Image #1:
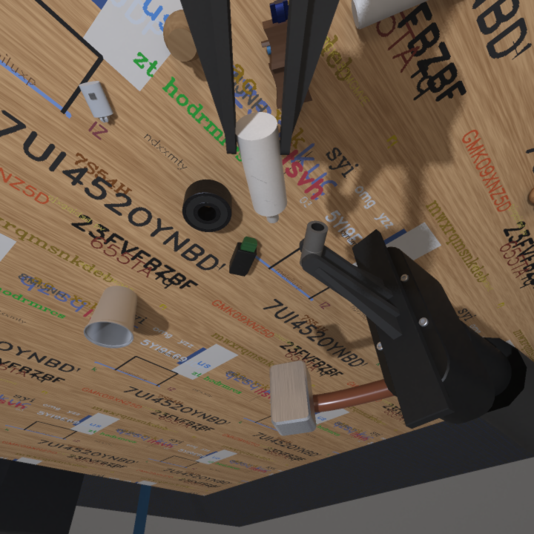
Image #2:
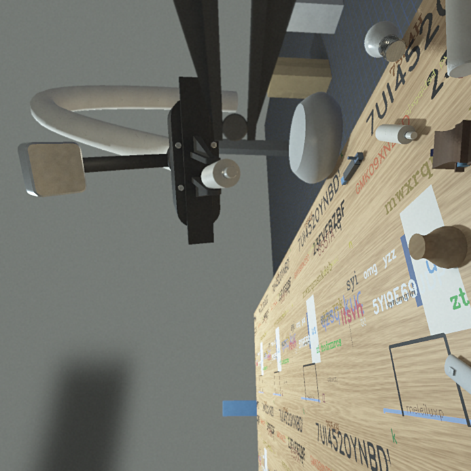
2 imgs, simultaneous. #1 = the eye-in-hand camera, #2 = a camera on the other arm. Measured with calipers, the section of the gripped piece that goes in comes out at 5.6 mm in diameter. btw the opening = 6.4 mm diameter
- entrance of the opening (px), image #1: (317, 226)
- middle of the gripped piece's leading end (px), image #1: (273, 218)
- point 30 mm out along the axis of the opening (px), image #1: (331, 168)
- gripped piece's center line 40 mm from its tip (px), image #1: (259, 148)
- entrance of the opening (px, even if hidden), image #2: (234, 125)
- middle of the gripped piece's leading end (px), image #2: (231, 172)
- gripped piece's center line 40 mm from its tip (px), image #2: (215, 176)
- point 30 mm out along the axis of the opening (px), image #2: (234, 123)
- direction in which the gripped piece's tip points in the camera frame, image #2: [0.25, 0.14, -0.96]
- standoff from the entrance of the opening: 4.1 mm
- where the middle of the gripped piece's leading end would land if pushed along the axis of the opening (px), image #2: (231, 173)
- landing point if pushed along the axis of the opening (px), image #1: (272, 226)
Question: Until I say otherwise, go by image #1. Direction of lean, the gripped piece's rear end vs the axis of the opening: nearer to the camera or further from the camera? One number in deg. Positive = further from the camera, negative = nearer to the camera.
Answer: -17
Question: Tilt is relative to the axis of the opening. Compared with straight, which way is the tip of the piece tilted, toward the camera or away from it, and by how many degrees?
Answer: Away from the camera, 17°
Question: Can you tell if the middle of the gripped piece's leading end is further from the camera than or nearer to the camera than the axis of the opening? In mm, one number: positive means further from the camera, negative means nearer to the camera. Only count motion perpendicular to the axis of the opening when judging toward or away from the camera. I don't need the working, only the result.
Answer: -5.5
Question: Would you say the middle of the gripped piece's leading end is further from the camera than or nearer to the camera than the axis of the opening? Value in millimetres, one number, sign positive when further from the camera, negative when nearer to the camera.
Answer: -5.5
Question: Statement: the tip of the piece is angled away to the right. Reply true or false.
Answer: true
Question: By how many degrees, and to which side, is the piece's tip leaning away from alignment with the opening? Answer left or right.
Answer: 10 degrees, right
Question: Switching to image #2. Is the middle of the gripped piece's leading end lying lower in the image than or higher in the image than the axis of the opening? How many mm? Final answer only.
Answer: lower, 21.8 mm
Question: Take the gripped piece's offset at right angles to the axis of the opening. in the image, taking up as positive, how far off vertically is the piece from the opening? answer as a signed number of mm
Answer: -21.8 mm
